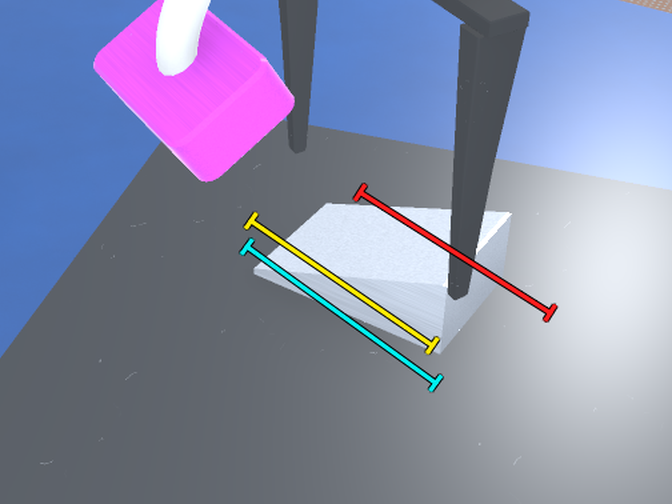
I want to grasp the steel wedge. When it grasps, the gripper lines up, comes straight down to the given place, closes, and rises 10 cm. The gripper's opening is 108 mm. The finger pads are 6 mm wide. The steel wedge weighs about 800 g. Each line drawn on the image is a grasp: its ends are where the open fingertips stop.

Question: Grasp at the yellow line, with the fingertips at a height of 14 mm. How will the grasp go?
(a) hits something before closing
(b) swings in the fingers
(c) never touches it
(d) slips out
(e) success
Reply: d
